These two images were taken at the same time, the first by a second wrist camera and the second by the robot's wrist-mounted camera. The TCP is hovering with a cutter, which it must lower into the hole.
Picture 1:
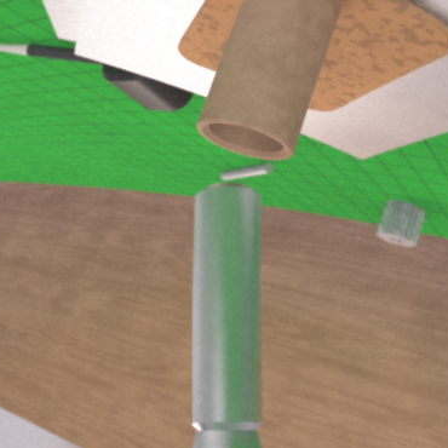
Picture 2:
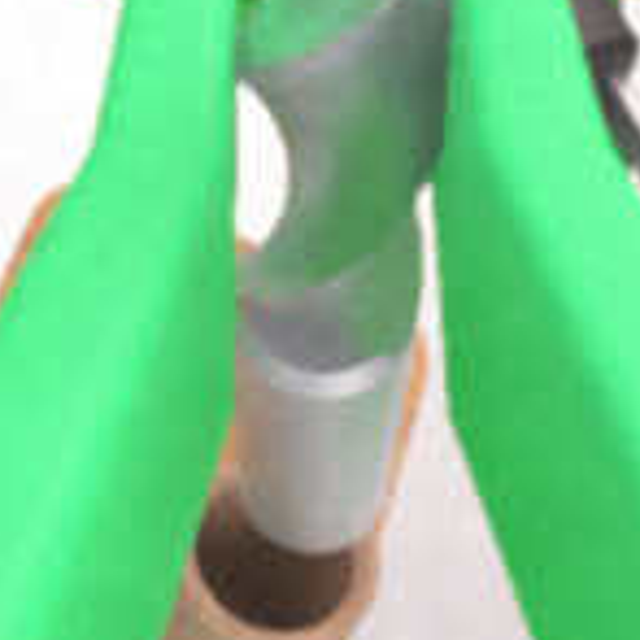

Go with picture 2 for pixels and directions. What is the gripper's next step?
Tilt the cutter's tail end 16° right and 11° up in the image, pivoting on its leading end. Shift the cutter 1.7 mm down in the image. Then push it straight in.
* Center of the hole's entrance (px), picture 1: (244, 141)
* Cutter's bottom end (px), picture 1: (227, 193)
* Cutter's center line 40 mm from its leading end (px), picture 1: (227, 397)
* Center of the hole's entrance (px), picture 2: (277, 551)
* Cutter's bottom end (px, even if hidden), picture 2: (313, 484)
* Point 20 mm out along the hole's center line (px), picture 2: (345, 455)
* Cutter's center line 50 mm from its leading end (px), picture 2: (327, 281)
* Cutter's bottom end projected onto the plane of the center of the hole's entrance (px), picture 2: (278, 534)
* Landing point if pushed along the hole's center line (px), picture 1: (243, 143)
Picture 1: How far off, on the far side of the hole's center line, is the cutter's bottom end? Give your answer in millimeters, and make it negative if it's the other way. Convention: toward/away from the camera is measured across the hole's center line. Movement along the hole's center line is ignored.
1.7
